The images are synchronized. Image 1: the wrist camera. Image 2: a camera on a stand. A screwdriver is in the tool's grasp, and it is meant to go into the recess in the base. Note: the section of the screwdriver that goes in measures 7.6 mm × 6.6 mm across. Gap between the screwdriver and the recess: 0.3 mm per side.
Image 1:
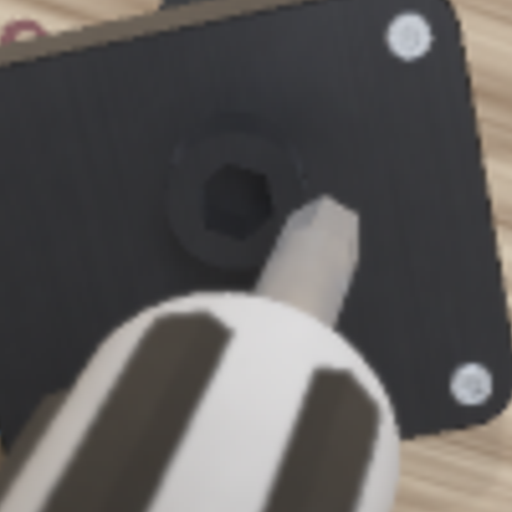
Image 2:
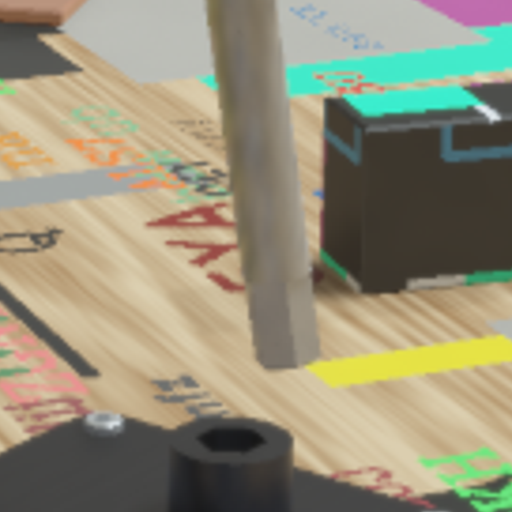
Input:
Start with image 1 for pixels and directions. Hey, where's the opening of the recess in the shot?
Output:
x=235, y=202
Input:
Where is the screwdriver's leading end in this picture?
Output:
x=325, y=232
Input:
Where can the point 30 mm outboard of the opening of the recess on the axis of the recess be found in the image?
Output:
x=233, y=294
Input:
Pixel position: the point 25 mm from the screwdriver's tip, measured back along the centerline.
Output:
x=286, y=326
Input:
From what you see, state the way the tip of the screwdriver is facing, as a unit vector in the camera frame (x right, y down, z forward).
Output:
[0.14, -0.46, 0.88]
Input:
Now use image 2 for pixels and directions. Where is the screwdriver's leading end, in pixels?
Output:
x=288, y=362
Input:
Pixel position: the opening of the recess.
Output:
x=231, y=439
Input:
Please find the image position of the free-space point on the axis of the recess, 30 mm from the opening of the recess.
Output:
x=235, y=186
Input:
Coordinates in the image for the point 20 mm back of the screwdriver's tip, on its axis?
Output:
x=265, y=186
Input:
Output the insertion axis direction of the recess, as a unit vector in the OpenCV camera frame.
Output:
[0.02, 0.95, 0.32]
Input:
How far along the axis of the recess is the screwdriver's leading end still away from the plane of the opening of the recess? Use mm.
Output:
12 mm
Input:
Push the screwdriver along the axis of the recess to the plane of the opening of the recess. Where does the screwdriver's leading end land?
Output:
x=286, y=462
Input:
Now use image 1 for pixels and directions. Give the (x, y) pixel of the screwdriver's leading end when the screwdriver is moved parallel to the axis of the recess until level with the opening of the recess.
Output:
x=321, y=199
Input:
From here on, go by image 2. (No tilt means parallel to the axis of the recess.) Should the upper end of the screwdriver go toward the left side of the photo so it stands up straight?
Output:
No
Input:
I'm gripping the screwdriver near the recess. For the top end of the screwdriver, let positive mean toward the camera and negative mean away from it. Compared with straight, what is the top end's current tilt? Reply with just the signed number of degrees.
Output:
-5
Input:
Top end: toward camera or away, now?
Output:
away
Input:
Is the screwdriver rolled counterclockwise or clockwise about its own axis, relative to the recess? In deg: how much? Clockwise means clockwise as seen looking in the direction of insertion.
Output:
10° clockwise
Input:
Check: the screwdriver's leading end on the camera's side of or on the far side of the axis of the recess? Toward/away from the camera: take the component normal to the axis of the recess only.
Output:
camera's side
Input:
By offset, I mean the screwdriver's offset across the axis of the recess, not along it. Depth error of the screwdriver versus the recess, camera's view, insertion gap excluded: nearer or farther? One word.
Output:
nearer
